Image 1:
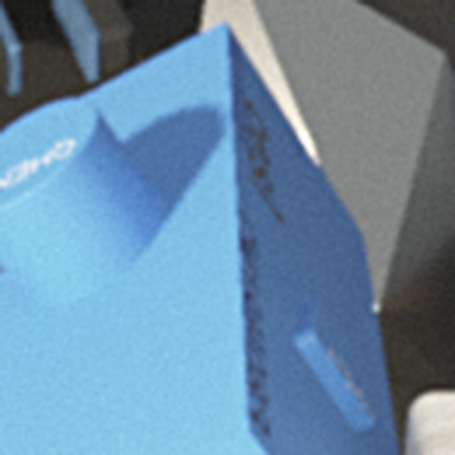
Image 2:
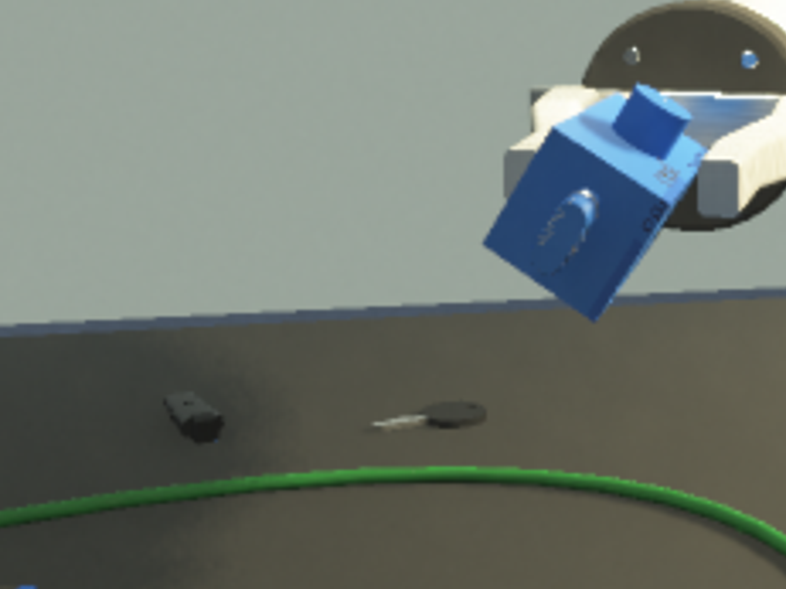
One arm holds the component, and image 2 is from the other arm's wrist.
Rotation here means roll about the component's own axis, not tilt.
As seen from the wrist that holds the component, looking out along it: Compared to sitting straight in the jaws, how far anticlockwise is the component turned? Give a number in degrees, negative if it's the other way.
+31

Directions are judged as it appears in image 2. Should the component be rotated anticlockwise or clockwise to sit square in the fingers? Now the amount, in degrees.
31° anticlockwise

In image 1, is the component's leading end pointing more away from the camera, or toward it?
away

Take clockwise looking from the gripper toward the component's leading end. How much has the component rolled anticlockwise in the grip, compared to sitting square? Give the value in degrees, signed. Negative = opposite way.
+31

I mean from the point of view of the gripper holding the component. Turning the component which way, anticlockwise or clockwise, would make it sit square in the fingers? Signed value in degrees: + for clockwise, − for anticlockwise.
+31
